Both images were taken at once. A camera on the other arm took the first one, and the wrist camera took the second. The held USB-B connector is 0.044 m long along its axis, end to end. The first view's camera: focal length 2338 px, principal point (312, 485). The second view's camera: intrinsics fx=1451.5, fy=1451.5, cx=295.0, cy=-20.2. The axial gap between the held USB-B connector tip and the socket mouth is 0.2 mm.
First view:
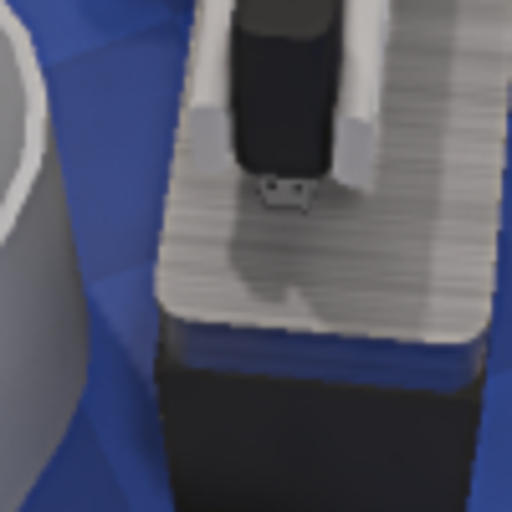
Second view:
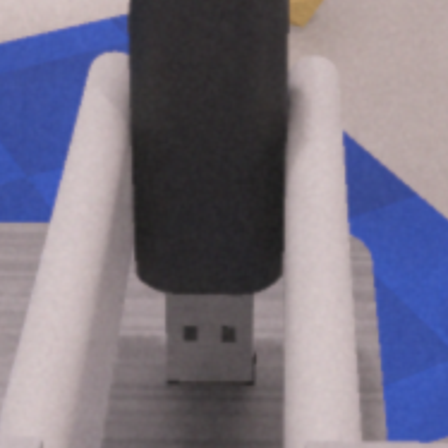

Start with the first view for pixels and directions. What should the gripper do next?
It's lined up and straight, so slide it straight in.
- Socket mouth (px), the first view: (287, 185)
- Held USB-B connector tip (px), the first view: (288, 184)
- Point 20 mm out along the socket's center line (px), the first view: (285, 105)
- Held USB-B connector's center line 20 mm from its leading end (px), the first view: (287, 104)
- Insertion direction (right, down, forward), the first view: [0.00, 0.40, 0.92]
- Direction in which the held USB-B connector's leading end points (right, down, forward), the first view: [0.00, 0.40, 0.92]
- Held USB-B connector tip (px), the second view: (211, 357)
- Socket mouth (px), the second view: (212, 358)
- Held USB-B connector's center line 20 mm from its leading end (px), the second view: (210, 180)
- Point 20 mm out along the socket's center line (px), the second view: (212, 181)
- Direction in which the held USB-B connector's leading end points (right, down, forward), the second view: [-0.02, 0.90, 0.43]
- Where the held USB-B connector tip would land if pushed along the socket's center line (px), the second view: (211, 358)
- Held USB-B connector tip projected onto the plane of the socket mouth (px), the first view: (288, 185)
